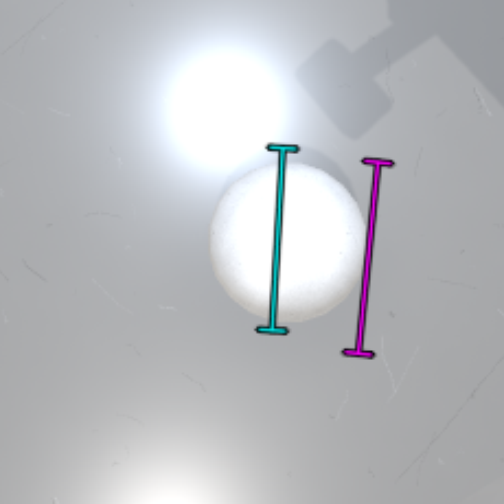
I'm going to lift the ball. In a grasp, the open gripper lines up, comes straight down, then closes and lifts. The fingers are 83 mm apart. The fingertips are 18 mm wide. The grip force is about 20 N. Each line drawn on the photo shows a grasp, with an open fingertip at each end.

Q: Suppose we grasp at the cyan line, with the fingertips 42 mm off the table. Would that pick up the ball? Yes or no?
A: Yes
